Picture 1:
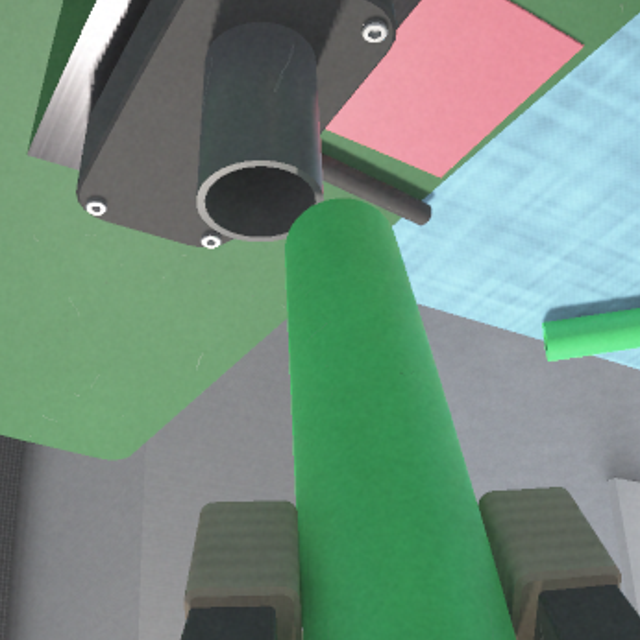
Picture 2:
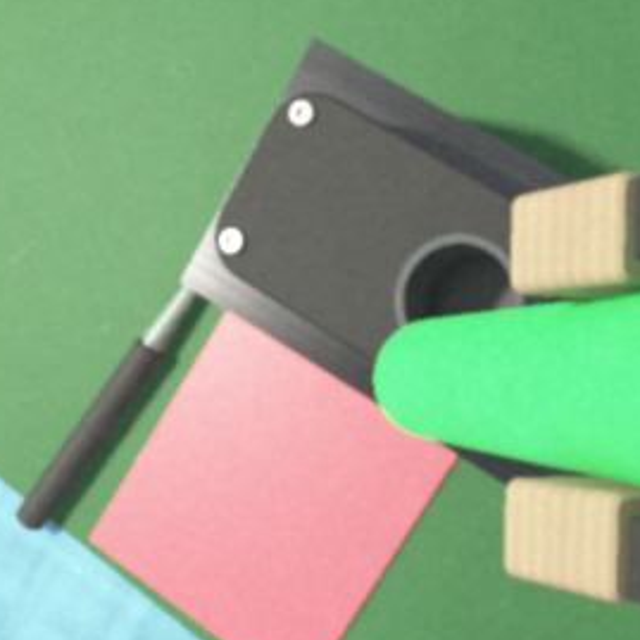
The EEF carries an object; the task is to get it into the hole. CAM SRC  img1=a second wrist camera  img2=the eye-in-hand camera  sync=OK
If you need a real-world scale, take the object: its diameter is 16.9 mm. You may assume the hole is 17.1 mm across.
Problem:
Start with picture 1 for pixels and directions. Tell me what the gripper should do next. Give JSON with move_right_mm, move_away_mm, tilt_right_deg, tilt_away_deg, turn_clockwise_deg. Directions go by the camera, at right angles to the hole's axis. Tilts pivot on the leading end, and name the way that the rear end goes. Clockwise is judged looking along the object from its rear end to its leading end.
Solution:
{"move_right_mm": -12.0, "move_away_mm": -1.8, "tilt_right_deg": -1, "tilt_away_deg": 29, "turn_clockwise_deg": 0}
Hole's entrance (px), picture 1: (260, 203)
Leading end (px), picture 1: (341, 250)
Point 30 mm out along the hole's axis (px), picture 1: (261, 373)
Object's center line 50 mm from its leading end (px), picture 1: (375, 450)
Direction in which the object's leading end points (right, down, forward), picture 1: [-0.05, -0.49, 0.87]
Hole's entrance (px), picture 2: (457, 299)
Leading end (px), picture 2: (432, 379)
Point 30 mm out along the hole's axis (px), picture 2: (407, 282)
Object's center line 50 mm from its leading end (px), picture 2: (560, 385)
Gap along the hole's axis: 8 mm
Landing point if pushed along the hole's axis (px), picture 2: (445, 379)
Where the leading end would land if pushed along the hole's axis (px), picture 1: (338, 208)
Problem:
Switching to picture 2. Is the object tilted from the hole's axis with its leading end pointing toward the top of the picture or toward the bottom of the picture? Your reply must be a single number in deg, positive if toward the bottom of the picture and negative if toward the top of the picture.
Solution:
-1.4
